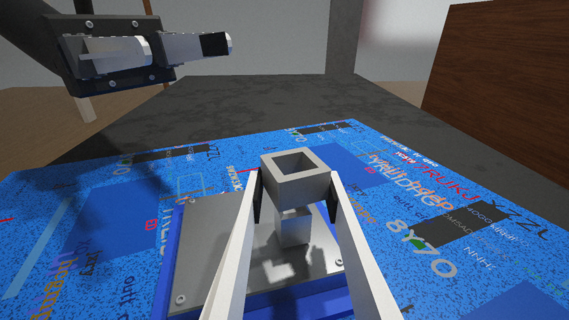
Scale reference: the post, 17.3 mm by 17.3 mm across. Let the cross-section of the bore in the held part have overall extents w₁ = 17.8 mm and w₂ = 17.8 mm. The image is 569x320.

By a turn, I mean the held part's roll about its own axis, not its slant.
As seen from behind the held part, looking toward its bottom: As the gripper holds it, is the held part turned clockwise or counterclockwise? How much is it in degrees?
Counterclockwise, 22.2°
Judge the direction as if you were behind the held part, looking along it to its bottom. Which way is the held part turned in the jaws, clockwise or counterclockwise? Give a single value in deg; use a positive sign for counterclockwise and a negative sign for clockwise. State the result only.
22.2
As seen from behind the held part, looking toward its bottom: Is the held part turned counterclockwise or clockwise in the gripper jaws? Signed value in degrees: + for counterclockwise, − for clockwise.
22.2
